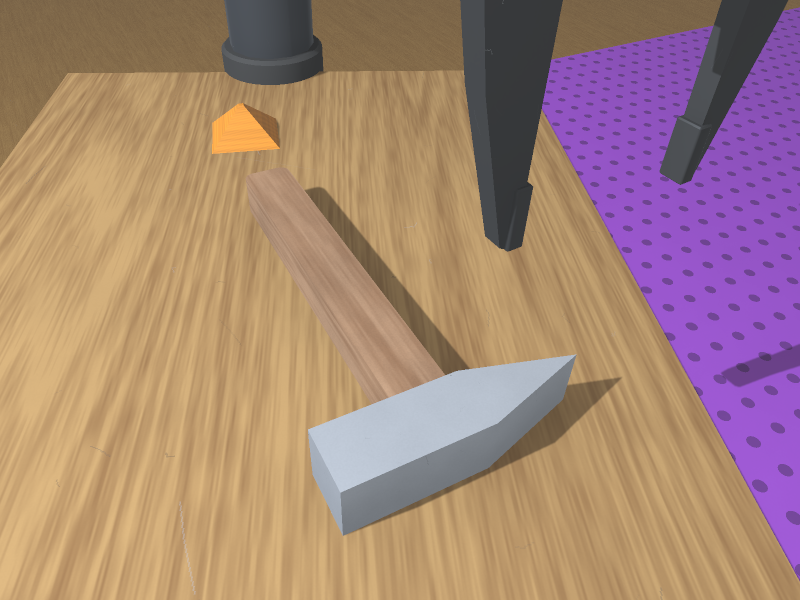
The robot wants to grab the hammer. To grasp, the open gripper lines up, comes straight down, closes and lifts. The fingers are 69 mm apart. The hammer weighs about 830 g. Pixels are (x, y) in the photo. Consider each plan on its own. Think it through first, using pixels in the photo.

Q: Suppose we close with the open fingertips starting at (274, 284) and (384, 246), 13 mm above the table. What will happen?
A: Way in: clear.
The fingers overlap it by 10 mm from their tips.
Width at the pads: 29 mm
Once gripped, the pads press on it about 5° from head-on.
Weight: about 830 g
Center of mass: (419, 416), 116 mm horizontally from the middle of where it's gripped
That's more twist than the pads can resist.
Answer: It swings in the fingers, since they grip too far from its center of mass.

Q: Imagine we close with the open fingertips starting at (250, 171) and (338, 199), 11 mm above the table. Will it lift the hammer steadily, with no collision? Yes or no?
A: Way in: clear.
The fingers overlap it by 13 mm from their tips.
They only catch its edge, so the first finger pushes it aside.
Answer: No
